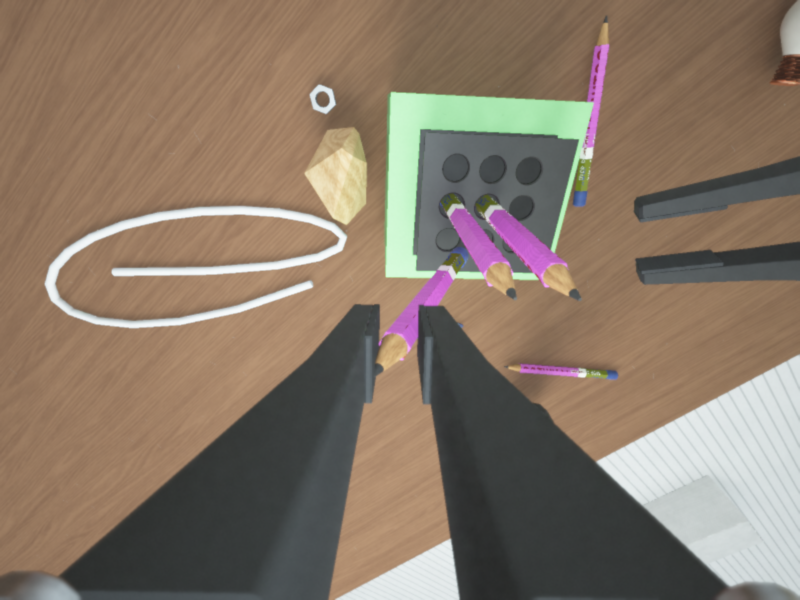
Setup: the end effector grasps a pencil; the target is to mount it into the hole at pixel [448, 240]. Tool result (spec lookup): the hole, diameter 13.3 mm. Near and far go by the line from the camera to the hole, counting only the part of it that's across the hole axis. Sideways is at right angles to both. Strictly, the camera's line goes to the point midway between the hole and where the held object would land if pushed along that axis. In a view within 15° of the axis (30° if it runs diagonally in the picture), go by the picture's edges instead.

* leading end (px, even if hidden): (459, 255)
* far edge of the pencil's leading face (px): (462, 261)
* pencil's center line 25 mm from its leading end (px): (451, 267)
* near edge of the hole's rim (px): (443, 230)
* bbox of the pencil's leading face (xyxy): [453, 248, 466, 262]
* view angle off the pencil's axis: 17°
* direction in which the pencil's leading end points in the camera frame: [0.32, -0.35, 0.88]
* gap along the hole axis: 2.7 mm
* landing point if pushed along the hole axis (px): (459, 253)
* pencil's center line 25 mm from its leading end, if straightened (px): (469, 273)

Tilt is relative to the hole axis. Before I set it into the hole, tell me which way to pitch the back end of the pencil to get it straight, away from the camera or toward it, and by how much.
Away from the camera by 17°

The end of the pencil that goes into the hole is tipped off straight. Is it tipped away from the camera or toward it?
away

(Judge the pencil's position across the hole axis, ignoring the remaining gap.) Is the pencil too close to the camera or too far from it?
Too far

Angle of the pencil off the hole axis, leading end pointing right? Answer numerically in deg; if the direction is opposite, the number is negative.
15

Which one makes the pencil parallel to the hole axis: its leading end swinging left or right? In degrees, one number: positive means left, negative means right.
15

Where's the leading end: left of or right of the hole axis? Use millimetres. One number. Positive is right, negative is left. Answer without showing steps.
2.1

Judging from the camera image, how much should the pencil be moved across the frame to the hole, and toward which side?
2.1 mm toward the left
